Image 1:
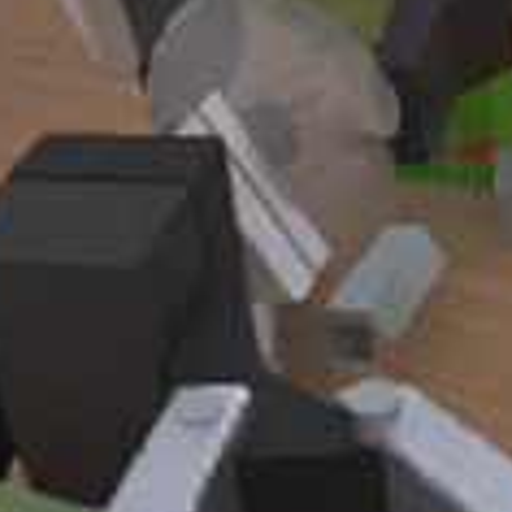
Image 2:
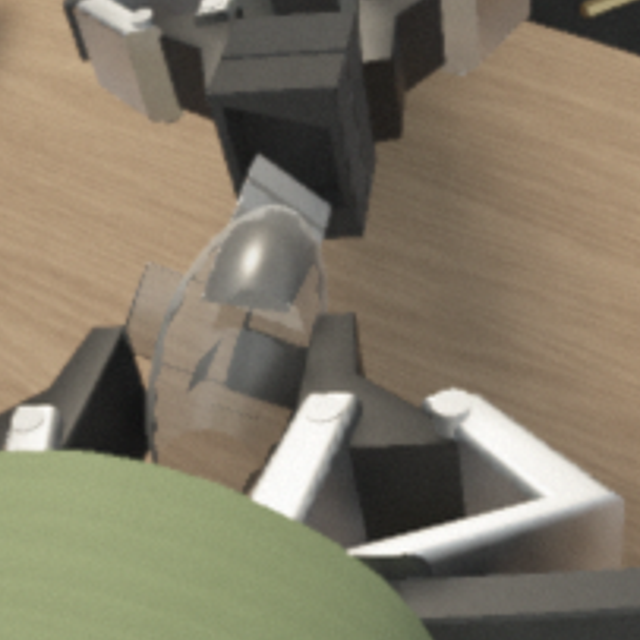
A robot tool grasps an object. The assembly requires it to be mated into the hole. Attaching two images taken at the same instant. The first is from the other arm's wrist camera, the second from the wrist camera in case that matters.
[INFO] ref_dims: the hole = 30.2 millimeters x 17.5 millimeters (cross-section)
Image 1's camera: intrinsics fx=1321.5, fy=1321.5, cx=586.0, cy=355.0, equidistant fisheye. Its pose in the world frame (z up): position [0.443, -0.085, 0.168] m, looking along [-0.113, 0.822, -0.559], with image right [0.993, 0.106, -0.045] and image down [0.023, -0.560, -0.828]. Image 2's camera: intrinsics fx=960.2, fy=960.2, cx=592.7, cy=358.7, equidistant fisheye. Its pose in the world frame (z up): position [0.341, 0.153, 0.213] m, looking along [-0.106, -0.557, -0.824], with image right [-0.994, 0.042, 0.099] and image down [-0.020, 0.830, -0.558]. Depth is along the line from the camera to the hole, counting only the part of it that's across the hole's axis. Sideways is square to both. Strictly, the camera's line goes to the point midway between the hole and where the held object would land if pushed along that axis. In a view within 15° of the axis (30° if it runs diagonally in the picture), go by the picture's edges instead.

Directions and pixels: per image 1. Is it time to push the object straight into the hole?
Not yet. Swing the object's rear end 2° to the left, pivoting on its leading end. Turn it 29° anticlockwise, as seen from its rear end. Move the object 2.2 mm to the left and 1.4 mm nearer to the camera. Then guide it straight in.
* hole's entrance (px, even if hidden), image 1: (159, 265)
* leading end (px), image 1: (196, 241)
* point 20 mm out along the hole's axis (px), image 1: (215, 179)
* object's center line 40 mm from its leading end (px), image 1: (303, 95)
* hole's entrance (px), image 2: (288, 171)
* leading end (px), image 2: (276, 218)
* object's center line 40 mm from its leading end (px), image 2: (218, 418)
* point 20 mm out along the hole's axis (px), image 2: (267, 256)
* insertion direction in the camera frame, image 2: [-0.05, -0.80, 0.60]
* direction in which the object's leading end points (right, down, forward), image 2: [0.01, -0.80, 0.60]
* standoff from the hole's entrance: 9.0 mm
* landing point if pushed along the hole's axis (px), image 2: (285, 182)
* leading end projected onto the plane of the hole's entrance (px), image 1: (170, 283)
